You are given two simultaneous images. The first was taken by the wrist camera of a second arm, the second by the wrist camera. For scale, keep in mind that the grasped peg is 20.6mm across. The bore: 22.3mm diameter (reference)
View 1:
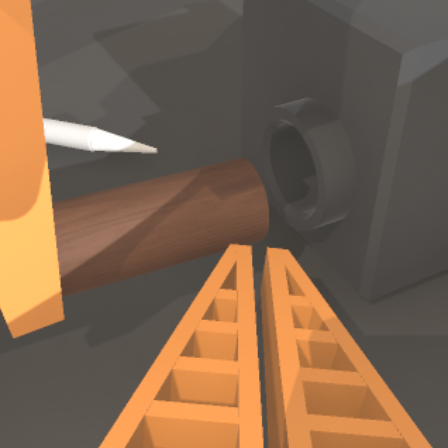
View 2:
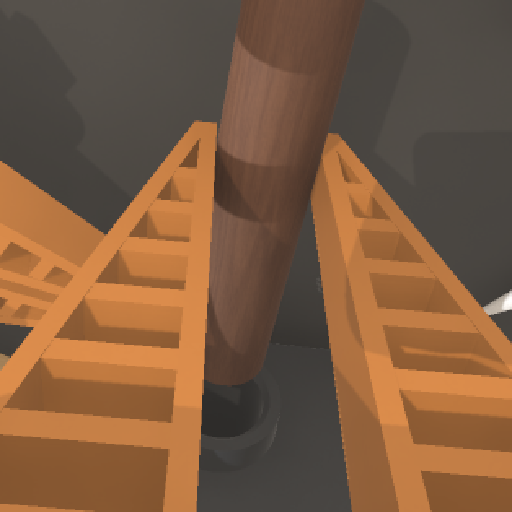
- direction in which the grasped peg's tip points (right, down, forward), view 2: [-0.13, 0.81, 0.57]
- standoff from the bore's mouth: 11.2 mm
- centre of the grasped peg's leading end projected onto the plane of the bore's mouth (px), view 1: (288, 187)
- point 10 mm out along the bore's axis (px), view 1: (252, 181)
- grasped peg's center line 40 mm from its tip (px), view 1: (88, 241)

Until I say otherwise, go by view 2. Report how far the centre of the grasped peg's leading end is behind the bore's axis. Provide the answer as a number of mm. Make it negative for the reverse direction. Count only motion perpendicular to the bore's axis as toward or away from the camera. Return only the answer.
4.6

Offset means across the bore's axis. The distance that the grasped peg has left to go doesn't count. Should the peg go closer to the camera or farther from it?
Closer
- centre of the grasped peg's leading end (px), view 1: (248, 200)
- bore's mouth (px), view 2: (220, 394)
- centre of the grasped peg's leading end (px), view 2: (223, 350)

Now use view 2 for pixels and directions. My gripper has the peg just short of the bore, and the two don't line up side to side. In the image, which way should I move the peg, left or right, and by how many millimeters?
Right, 0.8 mm

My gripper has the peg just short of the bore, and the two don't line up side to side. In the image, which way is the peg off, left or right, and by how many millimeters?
Left, 0.8 mm
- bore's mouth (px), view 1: (288, 170)
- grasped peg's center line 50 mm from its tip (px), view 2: (258, 194)

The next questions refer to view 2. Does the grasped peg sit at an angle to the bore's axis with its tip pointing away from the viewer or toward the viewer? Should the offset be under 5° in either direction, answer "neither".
neither

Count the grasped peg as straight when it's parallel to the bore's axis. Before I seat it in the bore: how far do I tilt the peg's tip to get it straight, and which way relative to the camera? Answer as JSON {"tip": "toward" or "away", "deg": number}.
{"tip": "toward", "deg": 2}
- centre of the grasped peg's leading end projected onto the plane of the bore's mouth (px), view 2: (219, 379)

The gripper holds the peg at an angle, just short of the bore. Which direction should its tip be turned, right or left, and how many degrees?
Right, 2 degrees
